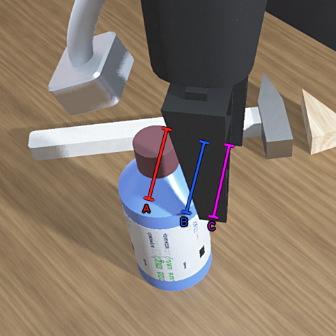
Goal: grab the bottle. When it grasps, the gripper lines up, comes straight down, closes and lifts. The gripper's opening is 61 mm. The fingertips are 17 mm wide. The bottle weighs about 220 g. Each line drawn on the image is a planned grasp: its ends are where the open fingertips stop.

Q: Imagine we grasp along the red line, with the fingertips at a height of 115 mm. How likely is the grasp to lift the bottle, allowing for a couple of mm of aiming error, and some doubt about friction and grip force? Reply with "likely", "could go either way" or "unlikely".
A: likely
